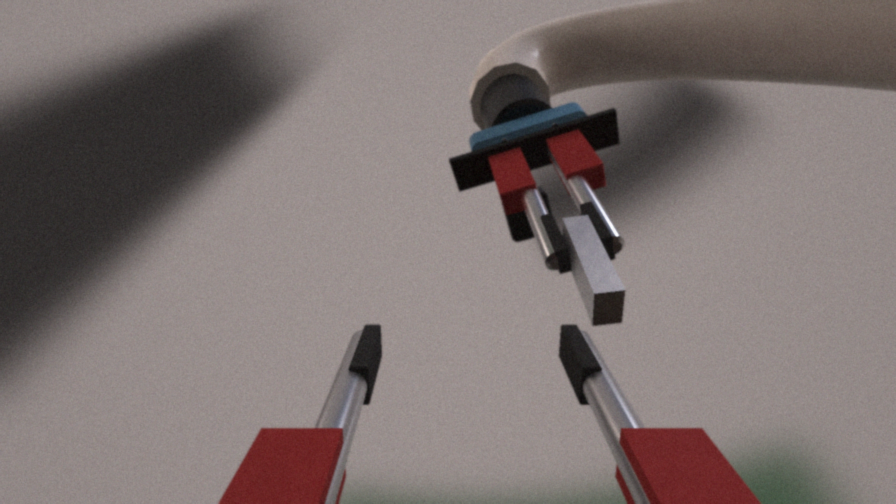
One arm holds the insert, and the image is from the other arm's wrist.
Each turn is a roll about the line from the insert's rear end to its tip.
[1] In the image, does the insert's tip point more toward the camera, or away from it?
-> toward

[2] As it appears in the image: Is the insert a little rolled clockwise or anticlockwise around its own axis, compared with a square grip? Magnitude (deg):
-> clockwise, 10°

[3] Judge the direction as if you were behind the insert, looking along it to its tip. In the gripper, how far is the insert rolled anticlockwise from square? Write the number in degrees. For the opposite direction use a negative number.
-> 10

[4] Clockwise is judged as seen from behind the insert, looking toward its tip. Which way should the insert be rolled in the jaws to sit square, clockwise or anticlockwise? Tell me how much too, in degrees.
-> clockwise, 10°
